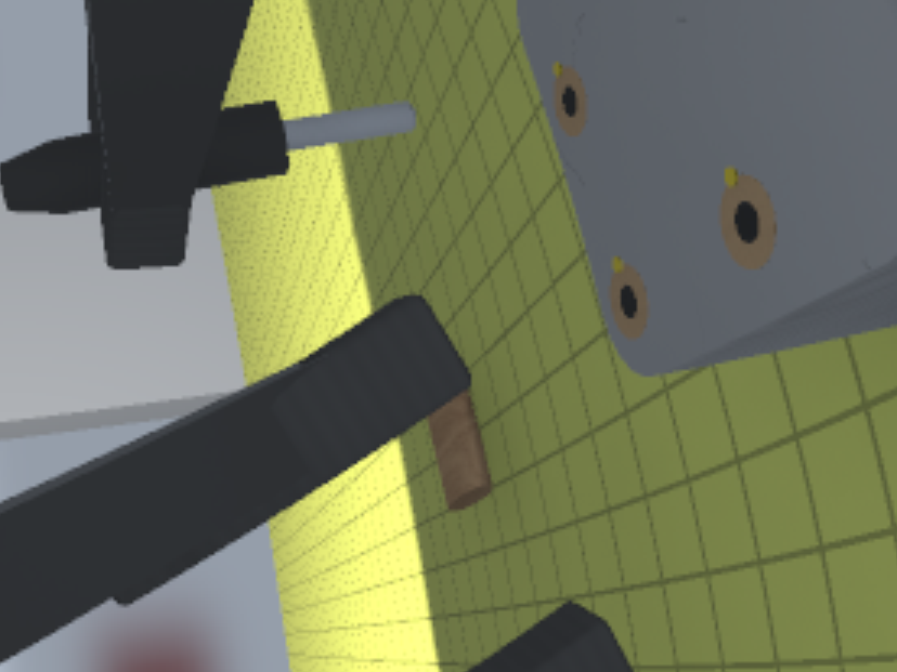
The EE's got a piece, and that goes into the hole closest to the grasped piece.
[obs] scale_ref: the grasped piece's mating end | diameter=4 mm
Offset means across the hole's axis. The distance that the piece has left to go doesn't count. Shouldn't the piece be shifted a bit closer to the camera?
Yes
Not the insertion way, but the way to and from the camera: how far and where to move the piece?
2.8 mm closer to the camera
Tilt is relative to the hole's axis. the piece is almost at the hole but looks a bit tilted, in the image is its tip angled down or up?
its tip is angled up.
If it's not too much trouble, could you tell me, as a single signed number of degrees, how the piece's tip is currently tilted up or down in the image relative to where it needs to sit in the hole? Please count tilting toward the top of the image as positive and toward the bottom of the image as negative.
+3°
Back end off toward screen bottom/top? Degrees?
Toward screen bottom, 3°
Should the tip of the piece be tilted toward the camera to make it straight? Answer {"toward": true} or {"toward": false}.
{"toward": false}
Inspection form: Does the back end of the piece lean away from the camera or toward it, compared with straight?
The back end leans 2° away from the camera.
